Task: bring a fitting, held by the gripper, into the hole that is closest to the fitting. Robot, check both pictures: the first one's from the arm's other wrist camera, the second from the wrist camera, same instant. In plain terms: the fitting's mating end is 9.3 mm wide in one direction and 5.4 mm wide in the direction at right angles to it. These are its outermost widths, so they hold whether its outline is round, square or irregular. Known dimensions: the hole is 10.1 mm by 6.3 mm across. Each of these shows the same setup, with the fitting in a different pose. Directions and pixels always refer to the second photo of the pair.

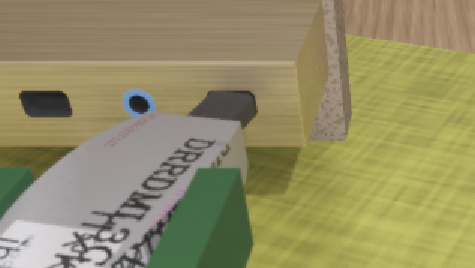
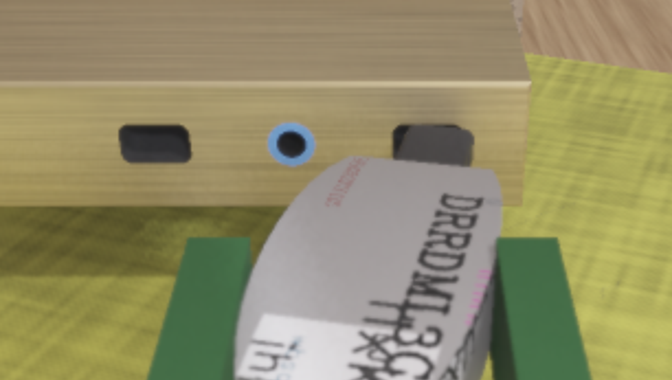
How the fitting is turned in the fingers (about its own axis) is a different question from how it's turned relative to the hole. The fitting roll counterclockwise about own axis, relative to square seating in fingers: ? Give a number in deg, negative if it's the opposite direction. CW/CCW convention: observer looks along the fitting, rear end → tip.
0
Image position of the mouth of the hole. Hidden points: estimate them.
(427, 144)
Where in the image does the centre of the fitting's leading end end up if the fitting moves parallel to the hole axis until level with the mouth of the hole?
(439, 130)

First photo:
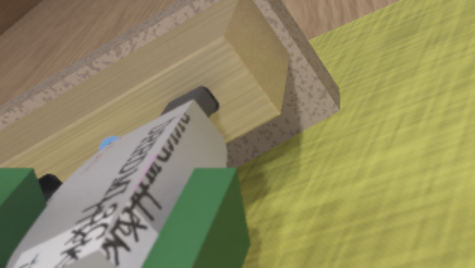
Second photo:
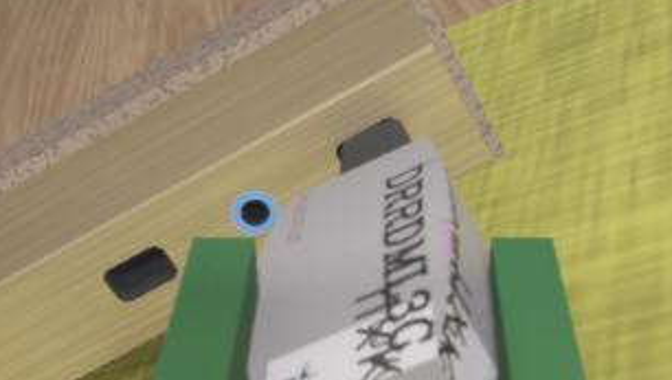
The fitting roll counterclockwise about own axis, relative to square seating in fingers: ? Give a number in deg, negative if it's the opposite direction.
27
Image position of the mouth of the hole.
(373, 148)
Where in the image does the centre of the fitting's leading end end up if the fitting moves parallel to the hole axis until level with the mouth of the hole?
(375, 139)

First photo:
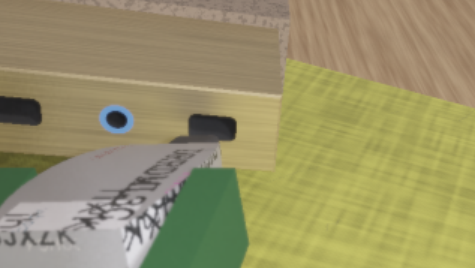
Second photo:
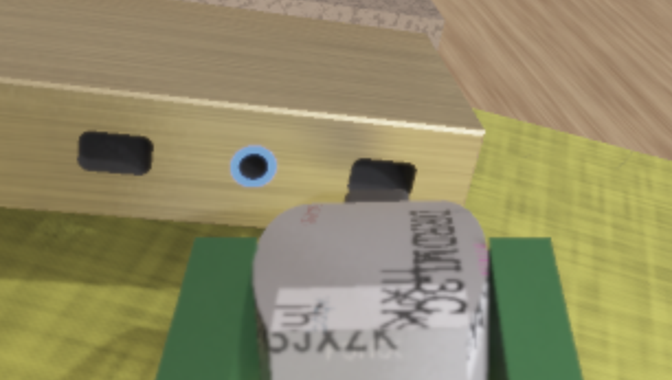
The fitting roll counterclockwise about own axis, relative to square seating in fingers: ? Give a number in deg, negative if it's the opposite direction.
1
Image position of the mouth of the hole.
(382, 178)
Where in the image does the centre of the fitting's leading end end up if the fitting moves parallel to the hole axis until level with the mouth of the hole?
(366, 179)

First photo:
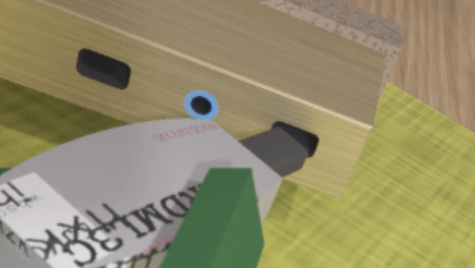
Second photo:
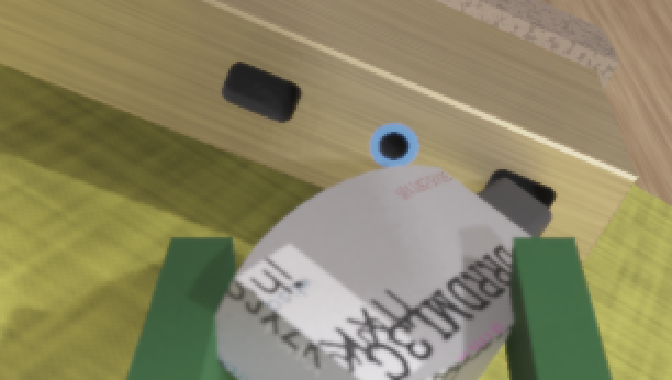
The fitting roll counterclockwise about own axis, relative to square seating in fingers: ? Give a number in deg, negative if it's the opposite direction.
-30
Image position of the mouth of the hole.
(518, 196)
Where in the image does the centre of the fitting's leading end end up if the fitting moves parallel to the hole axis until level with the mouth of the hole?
(517, 195)
